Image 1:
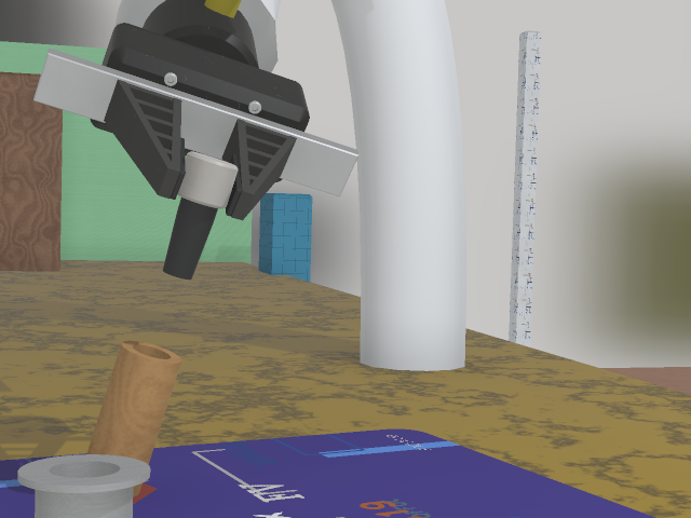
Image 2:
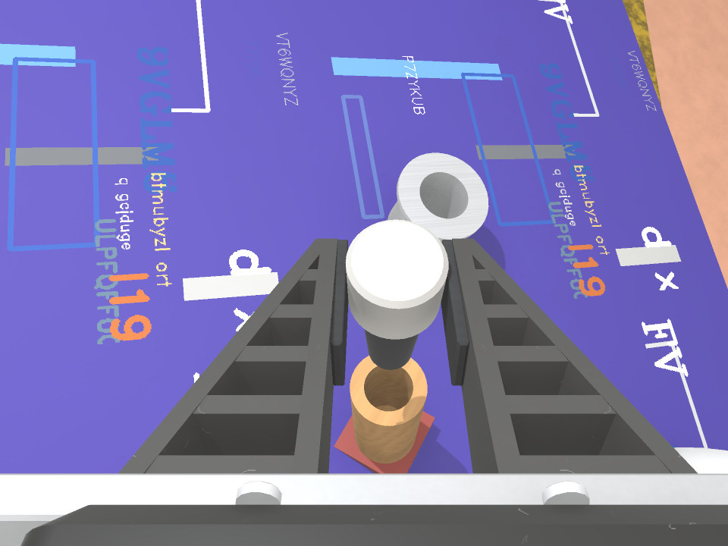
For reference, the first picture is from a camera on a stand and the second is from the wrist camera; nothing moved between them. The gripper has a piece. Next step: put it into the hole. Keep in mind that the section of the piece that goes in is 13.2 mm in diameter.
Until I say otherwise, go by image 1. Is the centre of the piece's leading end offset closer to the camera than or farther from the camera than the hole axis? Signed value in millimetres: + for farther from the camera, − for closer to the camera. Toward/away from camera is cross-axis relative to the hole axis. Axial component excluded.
0
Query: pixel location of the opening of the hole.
[151, 351]
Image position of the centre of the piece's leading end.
[177, 274]
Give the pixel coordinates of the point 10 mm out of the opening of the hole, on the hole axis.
[160, 325]
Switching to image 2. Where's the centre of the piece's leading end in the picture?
[390, 348]
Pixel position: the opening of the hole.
[388, 387]
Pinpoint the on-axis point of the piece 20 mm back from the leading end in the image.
[393, 313]
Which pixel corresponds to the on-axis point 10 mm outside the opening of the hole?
[389, 375]
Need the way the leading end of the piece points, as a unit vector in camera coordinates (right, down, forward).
[0.00, 0.49, 0.87]
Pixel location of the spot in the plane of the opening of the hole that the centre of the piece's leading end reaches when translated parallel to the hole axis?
[387, 387]
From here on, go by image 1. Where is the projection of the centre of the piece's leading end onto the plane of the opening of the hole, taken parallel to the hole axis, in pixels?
[152, 352]
